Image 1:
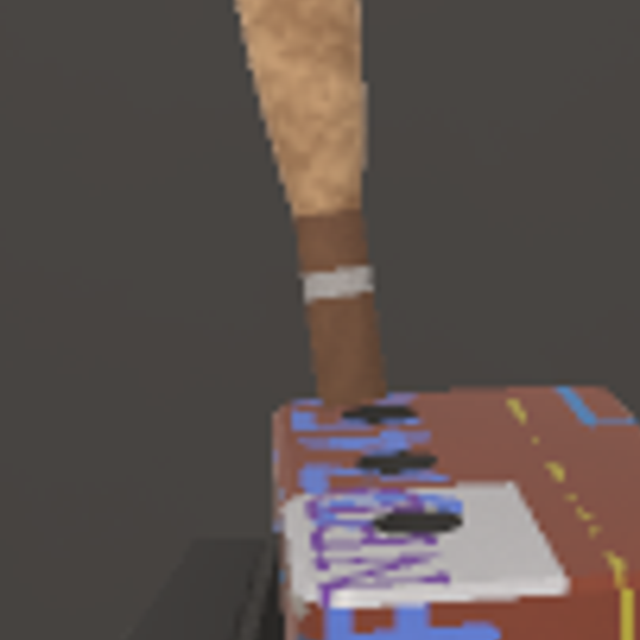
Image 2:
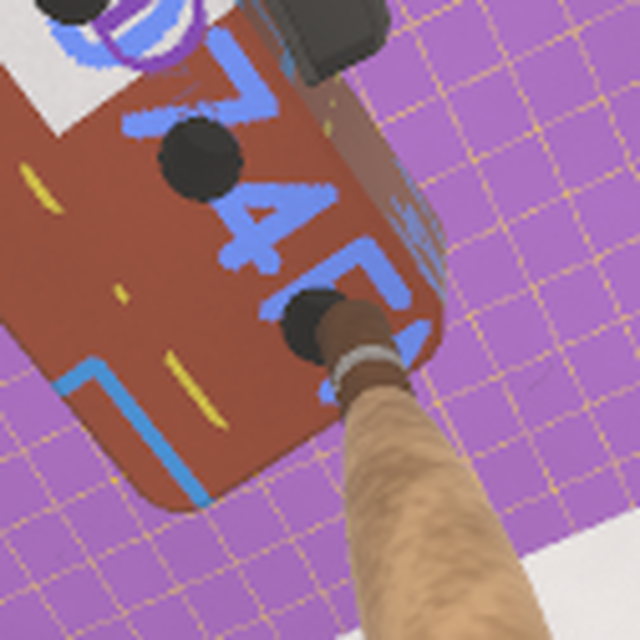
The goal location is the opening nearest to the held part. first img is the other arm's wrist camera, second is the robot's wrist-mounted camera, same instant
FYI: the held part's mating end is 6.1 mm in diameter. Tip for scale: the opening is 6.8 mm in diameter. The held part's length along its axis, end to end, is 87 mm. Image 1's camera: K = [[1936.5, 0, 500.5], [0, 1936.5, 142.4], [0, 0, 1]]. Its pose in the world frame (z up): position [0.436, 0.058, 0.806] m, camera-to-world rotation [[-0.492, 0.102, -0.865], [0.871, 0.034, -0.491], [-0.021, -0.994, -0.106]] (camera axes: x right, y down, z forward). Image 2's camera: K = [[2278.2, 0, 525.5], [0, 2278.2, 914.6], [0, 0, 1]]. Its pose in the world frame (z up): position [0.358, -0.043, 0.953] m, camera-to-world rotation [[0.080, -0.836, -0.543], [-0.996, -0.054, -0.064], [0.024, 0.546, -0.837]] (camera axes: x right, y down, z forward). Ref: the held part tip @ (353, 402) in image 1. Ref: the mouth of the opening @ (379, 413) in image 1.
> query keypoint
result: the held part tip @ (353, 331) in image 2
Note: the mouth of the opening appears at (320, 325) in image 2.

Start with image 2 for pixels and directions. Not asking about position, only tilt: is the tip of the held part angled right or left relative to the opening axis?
Left
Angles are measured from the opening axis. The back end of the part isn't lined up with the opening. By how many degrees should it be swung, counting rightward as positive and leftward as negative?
-10.8°
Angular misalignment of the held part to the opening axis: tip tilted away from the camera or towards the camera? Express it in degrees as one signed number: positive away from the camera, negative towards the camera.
-3.4
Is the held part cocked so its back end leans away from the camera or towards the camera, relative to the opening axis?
Away
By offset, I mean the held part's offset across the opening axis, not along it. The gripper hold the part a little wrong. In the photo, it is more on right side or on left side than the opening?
Right side
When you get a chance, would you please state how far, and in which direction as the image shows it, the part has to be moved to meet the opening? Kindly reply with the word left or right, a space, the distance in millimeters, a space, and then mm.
left 2.8 mm
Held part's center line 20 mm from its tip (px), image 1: (323, 183)
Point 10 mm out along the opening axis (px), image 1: (376, 303)
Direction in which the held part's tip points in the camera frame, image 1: [0.14, 0.99, -0.05]
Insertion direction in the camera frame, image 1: [0.02, 0.99, 0.11]
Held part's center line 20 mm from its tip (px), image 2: (389, 438)
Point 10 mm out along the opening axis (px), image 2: (314, 366)
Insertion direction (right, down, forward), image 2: [-0.02, -0.55, 0.84]
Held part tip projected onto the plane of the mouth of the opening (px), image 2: (353, 329)
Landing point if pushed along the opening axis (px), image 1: (354, 410)
